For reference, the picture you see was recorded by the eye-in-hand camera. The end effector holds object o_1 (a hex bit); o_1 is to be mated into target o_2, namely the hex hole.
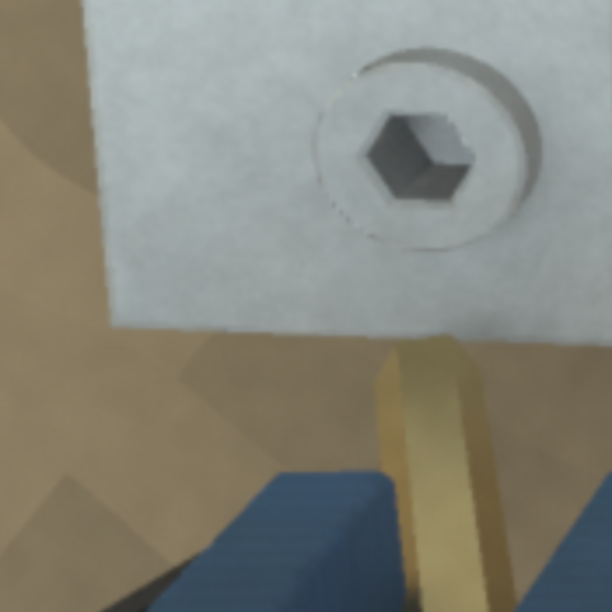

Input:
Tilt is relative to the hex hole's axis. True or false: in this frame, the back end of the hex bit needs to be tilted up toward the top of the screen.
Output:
True
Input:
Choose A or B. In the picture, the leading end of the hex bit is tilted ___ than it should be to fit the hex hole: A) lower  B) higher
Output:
B
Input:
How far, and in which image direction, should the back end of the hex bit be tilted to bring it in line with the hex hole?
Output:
22° to the left
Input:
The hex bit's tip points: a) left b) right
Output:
a
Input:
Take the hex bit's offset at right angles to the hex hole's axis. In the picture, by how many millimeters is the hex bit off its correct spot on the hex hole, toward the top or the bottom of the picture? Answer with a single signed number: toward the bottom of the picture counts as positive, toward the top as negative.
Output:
+14 mm
